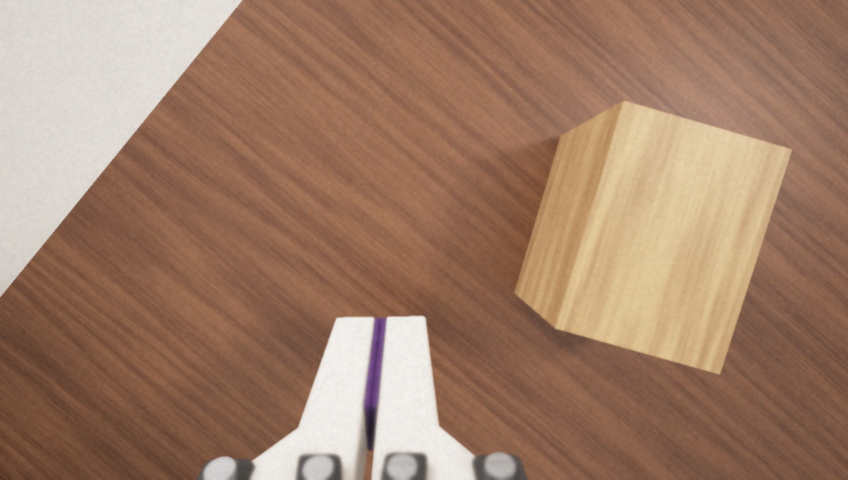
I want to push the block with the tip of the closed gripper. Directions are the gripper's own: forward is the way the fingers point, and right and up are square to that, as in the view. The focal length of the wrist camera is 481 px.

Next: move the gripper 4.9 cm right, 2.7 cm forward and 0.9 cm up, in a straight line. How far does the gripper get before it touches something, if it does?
About 3.3 cm

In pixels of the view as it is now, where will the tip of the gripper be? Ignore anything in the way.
(561, 248)

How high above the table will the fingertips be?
2.3 cm

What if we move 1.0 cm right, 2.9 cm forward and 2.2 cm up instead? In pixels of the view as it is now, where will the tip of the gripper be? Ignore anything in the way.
(421, 207)

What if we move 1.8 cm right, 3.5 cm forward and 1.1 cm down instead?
(448, 293)
